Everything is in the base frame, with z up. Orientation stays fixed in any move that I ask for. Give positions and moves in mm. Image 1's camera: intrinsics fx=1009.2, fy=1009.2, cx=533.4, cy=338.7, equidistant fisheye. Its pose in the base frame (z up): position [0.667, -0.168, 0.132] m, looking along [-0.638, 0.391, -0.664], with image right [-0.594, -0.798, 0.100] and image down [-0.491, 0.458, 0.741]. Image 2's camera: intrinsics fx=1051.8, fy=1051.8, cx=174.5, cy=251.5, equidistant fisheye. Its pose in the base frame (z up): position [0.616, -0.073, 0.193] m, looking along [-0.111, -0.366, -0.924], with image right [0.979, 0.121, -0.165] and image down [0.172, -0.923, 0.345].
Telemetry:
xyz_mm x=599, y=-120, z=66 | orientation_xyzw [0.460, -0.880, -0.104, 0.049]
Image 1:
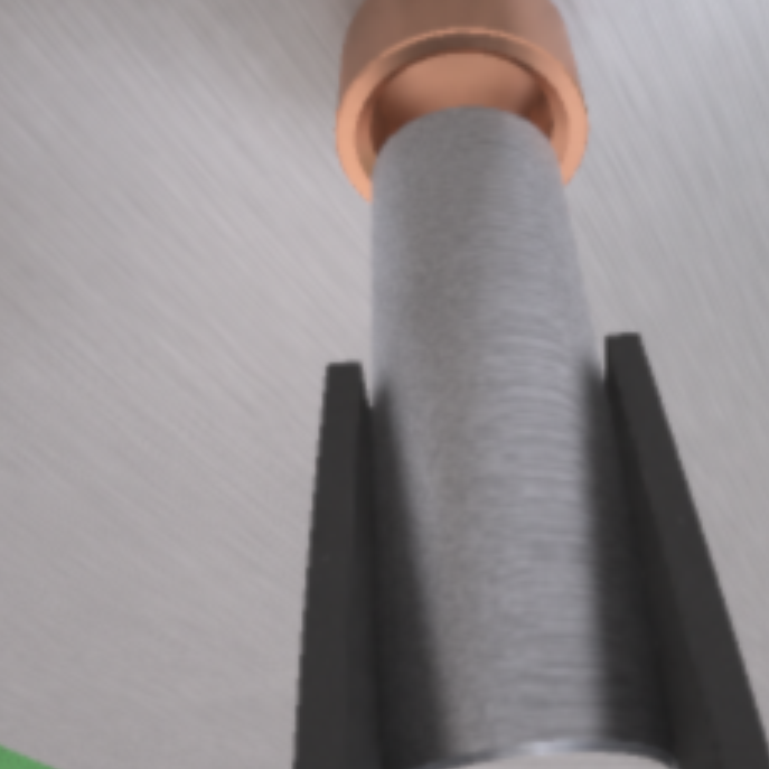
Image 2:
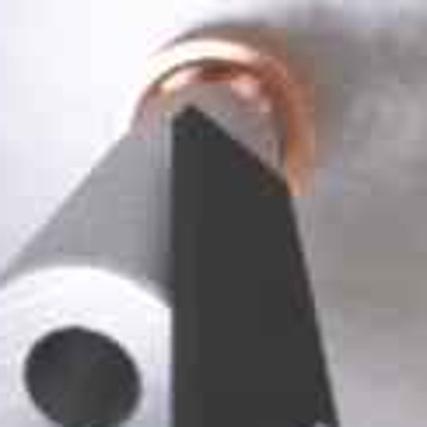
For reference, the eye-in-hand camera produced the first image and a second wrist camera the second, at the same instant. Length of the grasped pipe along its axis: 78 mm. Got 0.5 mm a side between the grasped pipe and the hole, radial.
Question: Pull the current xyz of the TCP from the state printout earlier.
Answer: x=599, y=-120, z=66
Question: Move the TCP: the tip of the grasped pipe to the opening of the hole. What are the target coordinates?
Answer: x=599, y=-120, z=56
